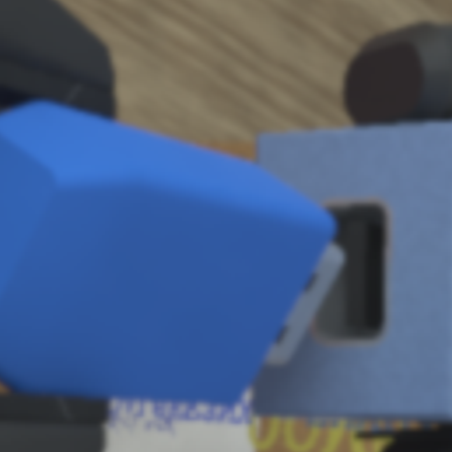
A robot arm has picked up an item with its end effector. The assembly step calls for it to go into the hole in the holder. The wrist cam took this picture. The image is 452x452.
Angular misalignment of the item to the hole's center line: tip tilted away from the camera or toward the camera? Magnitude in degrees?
0°
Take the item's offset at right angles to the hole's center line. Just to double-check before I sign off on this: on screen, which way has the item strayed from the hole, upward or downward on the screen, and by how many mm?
Downward, 3 mm
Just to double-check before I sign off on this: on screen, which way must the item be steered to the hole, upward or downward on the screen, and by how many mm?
Upward, 3 mm
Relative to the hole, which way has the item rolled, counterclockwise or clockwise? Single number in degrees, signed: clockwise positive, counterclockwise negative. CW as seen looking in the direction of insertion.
32
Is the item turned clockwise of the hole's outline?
Yes.
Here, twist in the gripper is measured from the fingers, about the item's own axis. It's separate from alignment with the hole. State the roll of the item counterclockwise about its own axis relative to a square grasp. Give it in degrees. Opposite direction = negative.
-32
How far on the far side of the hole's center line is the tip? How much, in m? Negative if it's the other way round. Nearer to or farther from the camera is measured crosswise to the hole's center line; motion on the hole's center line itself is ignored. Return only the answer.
0.002
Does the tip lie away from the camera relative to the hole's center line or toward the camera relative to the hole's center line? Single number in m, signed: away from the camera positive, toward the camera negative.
0.002
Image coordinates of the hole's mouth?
(351, 272)
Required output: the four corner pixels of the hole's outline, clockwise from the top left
(318, 205), (387, 202), (384, 340), (315, 340)
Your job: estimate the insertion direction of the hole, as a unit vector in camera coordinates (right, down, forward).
[0.43, 0.02, 0.90]
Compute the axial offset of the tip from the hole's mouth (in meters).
0.006 m
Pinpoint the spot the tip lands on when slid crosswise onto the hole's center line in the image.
(319, 265)
